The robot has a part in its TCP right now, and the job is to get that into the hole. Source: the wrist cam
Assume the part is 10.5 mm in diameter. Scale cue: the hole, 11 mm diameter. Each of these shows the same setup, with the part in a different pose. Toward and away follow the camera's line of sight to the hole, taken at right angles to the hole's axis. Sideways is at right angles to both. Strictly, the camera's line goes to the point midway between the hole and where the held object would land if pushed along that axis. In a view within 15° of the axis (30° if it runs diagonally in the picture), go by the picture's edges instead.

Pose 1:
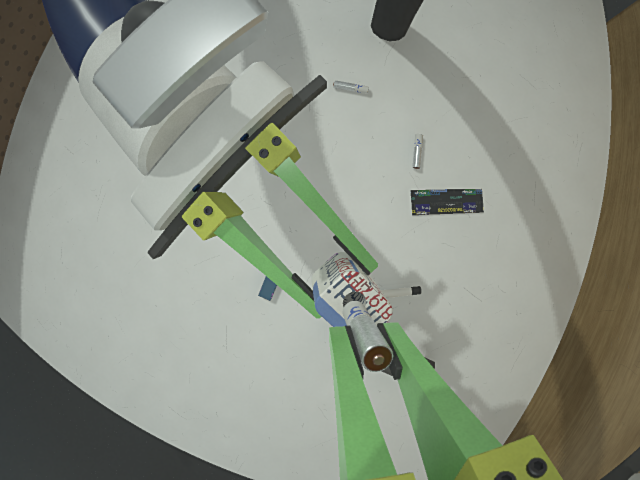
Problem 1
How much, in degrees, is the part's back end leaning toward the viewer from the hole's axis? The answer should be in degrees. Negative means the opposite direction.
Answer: 5.4
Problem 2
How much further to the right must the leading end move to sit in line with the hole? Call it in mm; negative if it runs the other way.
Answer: 1.8
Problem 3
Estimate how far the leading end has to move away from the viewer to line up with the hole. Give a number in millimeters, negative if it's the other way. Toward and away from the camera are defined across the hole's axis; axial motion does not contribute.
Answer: -2.4

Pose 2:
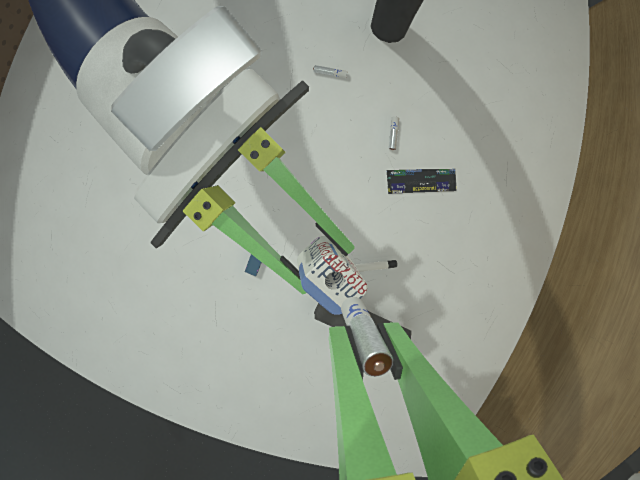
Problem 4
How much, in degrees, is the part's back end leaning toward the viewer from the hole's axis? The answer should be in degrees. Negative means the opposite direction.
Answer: 5.8
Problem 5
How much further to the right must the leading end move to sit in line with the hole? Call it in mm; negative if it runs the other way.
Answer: -2.6
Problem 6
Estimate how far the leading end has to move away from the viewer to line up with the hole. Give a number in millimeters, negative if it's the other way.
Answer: 1.5

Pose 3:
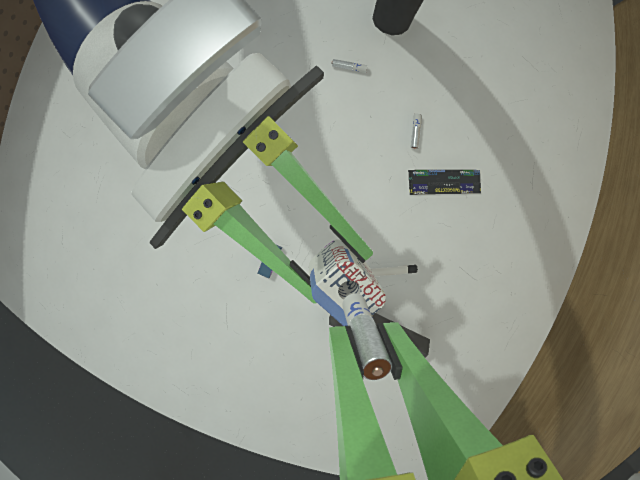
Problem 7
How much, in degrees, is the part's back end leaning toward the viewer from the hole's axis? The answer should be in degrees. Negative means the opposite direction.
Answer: 0.0
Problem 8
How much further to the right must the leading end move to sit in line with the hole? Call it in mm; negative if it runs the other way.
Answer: 0.0
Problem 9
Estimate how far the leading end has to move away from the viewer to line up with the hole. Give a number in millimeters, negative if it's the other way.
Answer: 0.0

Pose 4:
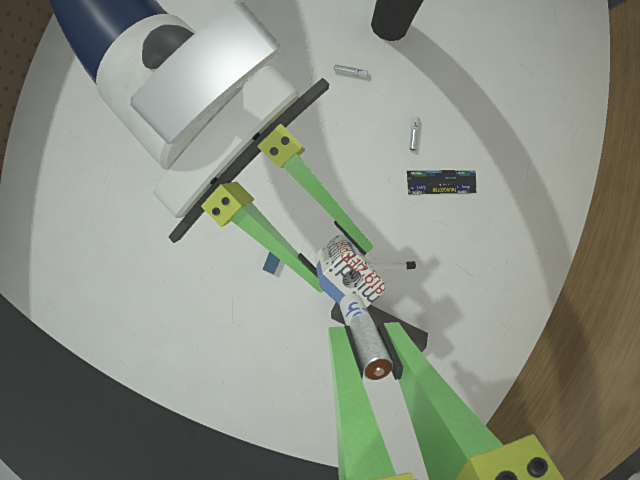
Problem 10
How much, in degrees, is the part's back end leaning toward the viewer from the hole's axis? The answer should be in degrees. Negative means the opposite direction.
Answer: -1.0
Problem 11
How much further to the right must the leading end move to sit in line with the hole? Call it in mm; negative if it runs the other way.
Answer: 4.6
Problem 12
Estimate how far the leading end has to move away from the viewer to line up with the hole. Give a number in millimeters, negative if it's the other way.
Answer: 4.8

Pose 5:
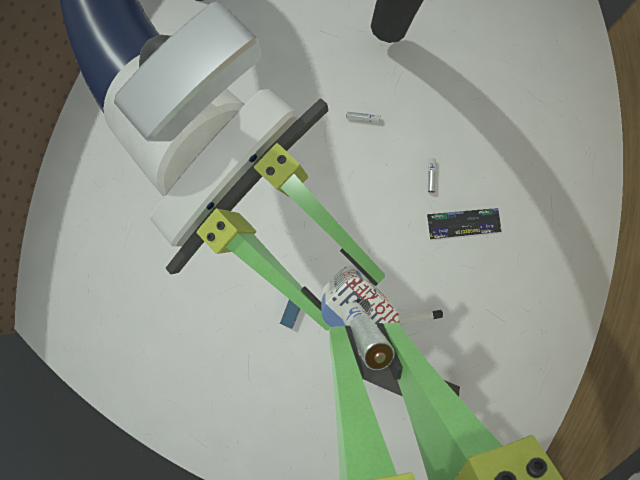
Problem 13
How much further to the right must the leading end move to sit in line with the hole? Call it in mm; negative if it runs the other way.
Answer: 3.9
